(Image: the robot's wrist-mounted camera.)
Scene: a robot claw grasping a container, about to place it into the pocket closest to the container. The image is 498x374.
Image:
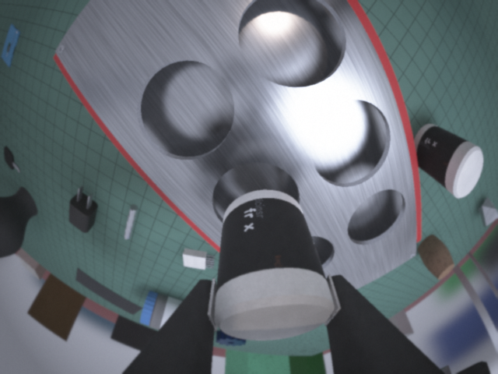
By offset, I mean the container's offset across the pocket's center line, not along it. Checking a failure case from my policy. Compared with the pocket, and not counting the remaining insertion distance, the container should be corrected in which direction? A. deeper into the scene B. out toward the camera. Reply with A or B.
B
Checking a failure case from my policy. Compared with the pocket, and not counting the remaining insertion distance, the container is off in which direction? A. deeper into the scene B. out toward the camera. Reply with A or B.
A
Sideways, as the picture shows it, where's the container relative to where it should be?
Too far right
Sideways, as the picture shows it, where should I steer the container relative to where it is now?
Further left
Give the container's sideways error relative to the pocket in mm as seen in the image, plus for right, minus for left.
+3 mm
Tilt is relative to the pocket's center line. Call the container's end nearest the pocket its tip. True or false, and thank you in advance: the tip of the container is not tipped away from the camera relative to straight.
True
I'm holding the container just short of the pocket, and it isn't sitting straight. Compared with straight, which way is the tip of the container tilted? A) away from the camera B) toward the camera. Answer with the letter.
B
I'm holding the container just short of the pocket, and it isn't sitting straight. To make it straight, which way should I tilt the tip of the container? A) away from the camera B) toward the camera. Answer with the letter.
A
